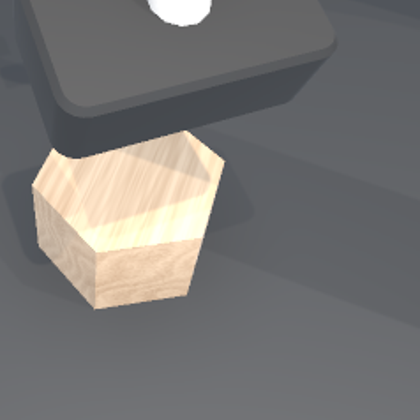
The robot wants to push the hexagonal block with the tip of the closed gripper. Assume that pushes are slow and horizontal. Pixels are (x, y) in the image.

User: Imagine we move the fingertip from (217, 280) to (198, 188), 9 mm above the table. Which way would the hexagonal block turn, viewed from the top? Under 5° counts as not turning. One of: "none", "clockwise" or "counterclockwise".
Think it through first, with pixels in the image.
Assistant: In the image, it goes mostly up.
The center of mass is at (127, 205). Projected to the push's height, it's at (126, 222).
The push's line passes right of the center of mass.
Pushing up, right of the center of mass, turns it counterclockwise.
Answer: counterclockwise
